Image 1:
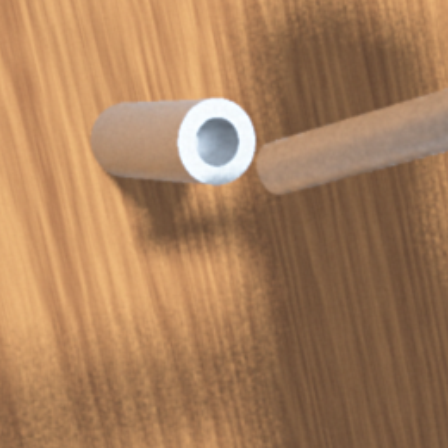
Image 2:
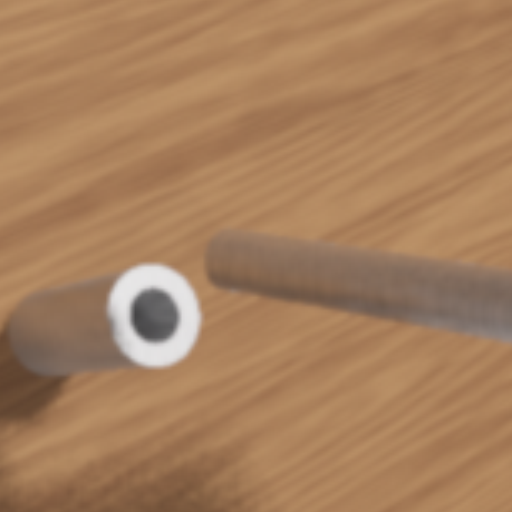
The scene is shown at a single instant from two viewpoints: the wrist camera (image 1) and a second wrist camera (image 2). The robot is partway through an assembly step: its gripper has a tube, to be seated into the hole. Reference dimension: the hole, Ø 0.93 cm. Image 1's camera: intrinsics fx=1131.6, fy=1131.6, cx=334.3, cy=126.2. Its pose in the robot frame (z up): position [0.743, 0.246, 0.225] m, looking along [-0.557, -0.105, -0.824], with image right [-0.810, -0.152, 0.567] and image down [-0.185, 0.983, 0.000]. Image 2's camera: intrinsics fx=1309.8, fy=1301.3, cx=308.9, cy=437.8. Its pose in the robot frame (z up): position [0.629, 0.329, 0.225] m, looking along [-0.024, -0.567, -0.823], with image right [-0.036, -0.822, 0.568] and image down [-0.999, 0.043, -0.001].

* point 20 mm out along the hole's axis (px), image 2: (219, 305)
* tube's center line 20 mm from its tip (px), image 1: (372, 141)
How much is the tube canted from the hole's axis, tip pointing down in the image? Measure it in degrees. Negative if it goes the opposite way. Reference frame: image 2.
-15
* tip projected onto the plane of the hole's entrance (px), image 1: (187, 163)
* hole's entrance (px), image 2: (154, 315)
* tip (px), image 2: (225, 259)
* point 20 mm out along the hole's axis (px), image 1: (274, 143)
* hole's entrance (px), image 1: (217, 141)
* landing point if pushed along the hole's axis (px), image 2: (125, 281)
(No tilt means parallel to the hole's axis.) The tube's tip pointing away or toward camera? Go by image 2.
toward
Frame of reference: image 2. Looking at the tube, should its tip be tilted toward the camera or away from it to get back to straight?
away
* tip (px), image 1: (275, 168)
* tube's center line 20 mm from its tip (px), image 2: (339, 278)
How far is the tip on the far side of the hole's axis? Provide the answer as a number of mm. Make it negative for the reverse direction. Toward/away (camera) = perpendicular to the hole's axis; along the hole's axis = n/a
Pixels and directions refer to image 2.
-3.9
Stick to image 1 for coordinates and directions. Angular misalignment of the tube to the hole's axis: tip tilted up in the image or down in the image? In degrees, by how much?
down, 14°
